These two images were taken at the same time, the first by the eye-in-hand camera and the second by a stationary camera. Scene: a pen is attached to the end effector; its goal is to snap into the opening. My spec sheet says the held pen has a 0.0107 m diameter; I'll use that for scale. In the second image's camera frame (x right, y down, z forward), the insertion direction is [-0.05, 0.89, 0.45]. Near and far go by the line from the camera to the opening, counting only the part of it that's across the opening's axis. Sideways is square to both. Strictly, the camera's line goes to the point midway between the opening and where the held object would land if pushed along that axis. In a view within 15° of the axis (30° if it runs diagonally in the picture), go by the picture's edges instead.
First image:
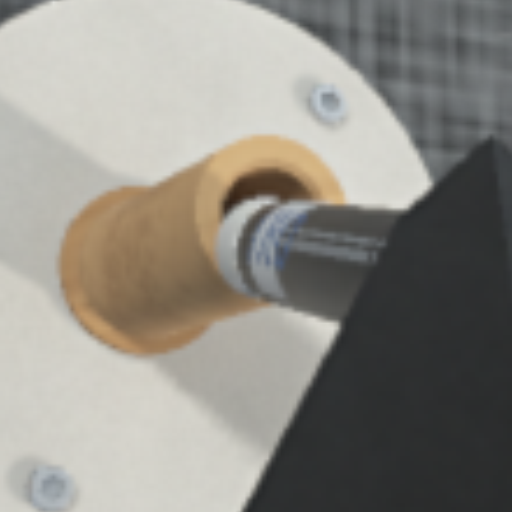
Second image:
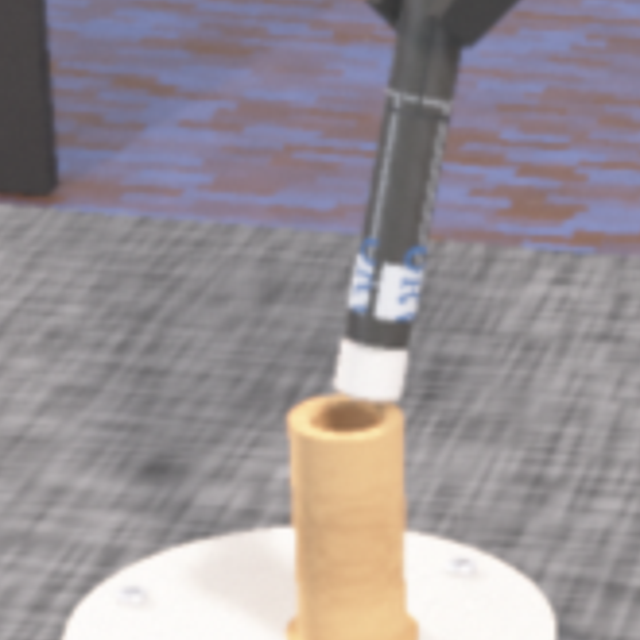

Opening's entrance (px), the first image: [274, 217]
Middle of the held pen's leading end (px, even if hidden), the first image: [262, 248]
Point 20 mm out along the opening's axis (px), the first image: [361, 181]
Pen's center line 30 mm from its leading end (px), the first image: [355, 266]
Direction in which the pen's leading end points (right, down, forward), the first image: [-0.42, -0.10, 0.90]
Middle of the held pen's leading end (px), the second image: [366, 396]
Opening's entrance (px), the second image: [345, 417]
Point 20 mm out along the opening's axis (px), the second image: [342, 303]
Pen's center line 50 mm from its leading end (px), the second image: [419, 97]
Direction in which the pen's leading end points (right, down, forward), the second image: [-0.21, 0.94, 0.25]
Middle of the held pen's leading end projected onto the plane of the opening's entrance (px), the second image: [367, 408]
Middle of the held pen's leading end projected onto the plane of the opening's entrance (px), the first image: [253, 251]

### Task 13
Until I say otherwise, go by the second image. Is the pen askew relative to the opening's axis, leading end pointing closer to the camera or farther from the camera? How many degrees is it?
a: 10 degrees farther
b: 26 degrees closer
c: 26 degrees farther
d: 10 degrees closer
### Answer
d

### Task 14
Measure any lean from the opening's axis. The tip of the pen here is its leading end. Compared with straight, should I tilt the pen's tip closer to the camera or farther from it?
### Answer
Farther from the camera.

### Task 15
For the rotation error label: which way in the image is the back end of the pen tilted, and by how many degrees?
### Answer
Right, 11°

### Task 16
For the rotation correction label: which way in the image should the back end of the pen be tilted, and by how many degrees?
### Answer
Left, 11°

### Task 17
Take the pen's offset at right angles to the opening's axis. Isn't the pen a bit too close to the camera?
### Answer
No

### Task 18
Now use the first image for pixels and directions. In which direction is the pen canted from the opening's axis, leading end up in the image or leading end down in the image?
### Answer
Up

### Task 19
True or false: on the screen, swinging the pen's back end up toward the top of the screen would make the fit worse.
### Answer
False

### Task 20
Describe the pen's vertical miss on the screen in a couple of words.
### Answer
Too far down

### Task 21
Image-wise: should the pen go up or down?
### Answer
Up

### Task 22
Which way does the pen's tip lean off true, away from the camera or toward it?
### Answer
Away

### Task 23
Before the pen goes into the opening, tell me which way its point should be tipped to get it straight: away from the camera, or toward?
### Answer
Toward
